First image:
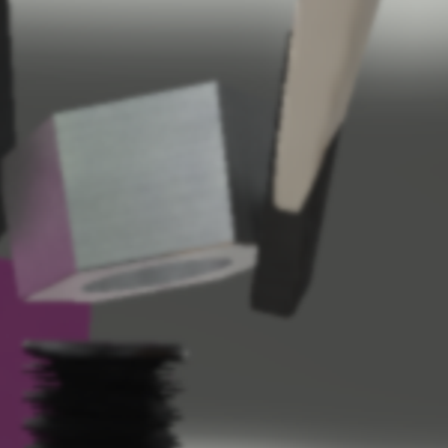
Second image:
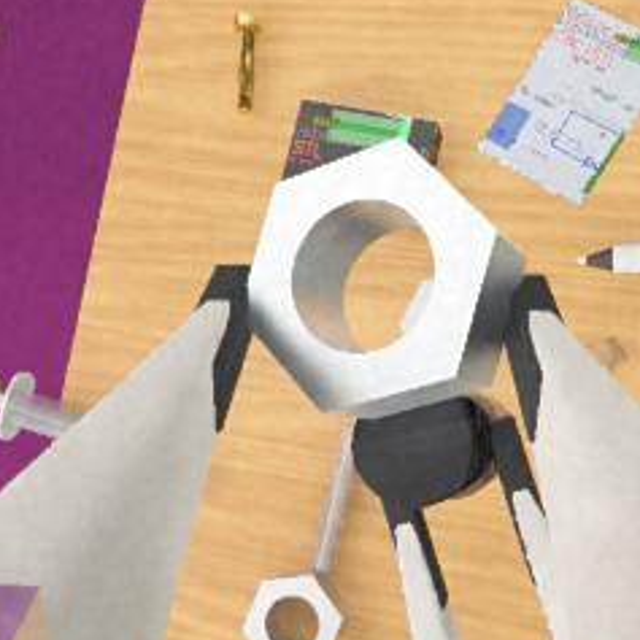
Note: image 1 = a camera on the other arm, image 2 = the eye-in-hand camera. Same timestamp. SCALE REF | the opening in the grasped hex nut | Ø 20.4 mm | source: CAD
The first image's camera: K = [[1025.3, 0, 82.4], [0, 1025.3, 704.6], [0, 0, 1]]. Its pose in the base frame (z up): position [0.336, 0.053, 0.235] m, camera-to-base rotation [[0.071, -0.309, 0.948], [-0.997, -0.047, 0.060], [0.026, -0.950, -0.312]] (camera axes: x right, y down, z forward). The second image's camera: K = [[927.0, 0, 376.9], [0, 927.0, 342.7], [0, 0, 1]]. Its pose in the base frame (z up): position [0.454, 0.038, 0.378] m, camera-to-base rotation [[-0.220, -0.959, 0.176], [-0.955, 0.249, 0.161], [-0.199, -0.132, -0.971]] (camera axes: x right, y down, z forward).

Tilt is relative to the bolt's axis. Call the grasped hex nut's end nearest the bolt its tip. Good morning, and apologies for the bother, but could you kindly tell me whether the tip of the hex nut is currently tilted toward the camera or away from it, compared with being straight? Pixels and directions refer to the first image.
Toward
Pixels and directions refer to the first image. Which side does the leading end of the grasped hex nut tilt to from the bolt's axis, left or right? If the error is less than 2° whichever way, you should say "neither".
right
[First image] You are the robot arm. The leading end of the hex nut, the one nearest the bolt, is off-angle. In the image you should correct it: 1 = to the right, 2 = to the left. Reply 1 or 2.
2
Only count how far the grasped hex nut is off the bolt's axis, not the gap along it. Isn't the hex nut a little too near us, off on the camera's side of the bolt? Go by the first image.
No
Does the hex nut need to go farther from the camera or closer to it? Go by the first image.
Closer to the camera, by 21 mm.
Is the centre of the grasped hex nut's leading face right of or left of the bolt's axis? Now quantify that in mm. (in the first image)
right, 6 mm
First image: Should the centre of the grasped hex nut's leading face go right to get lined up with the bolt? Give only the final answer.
no
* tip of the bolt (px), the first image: (104, 342)
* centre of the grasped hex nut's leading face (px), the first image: (156, 276)
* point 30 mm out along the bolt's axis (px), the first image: (112, 42)
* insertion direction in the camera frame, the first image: [-0.02, 0.94, 0.35]
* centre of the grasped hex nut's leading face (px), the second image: (407, 297)
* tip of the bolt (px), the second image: (412, 444)
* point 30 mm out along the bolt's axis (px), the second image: (374, 448)
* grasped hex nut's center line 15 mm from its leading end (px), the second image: (366, 278)
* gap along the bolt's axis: 8 mm
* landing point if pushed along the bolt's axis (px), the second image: (415, 304)
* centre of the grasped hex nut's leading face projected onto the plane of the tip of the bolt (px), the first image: (153, 340)
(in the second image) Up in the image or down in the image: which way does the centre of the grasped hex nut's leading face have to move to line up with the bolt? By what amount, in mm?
down, 21 mm
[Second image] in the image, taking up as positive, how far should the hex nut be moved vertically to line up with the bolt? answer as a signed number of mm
-21 mm
